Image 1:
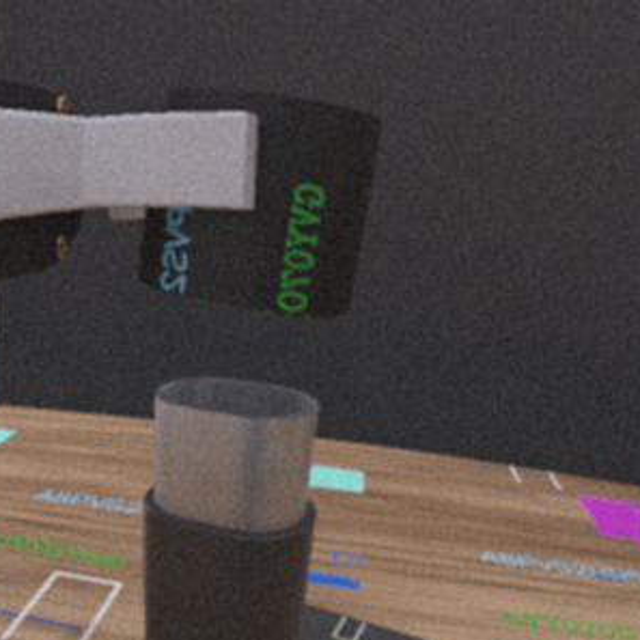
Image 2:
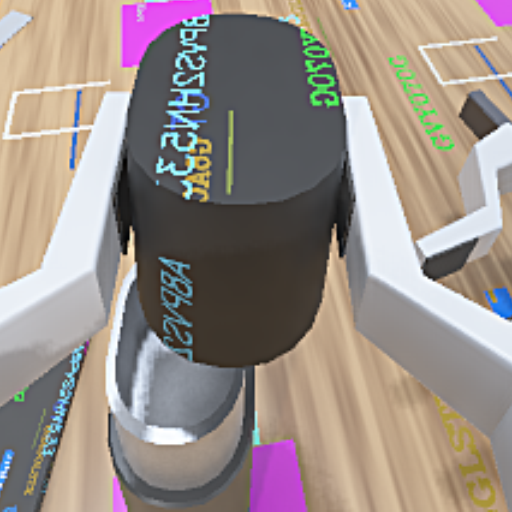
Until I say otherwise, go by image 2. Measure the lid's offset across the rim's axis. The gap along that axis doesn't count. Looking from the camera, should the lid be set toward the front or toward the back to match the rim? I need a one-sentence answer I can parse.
It should be set toward the front.

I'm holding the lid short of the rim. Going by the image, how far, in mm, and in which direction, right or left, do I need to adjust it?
10 mm, left

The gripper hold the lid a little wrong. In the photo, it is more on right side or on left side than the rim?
Right side

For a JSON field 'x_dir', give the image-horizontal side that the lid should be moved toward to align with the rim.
left

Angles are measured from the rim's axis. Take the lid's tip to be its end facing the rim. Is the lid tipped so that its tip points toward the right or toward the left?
Its tip points toward the left.

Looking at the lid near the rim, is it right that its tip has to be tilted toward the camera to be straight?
No

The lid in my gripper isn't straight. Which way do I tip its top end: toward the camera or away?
Toward the camera.
